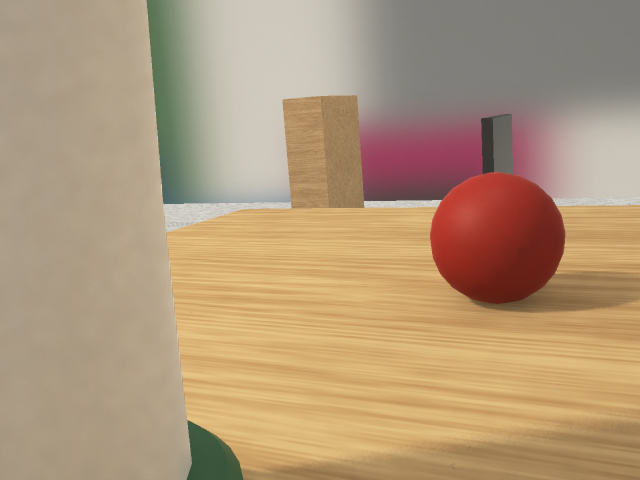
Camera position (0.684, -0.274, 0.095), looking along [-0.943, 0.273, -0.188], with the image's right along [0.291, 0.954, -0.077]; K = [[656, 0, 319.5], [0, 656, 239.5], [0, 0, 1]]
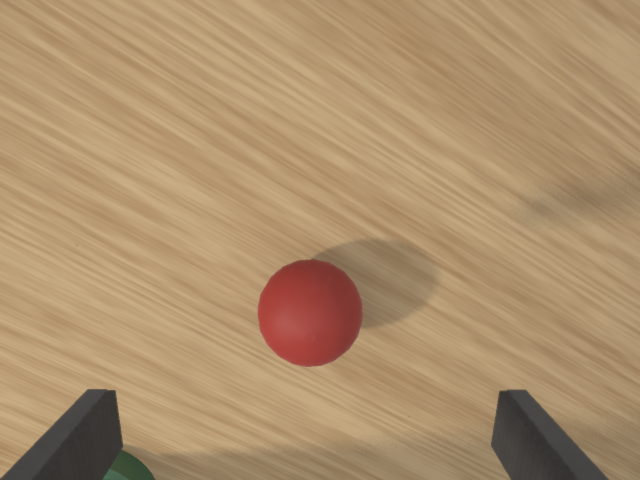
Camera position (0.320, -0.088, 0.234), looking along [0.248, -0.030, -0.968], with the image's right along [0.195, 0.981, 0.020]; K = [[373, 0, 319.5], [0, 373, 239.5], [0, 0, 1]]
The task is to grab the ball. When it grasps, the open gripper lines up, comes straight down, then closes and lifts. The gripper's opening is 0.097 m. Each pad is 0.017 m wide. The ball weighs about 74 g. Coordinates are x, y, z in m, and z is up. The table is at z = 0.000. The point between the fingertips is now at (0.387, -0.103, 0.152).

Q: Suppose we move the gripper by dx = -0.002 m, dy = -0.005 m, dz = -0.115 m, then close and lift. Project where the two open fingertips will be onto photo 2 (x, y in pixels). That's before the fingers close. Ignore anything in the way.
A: (214, 269) and (388, 271)

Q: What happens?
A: It slips out as the fingers close.
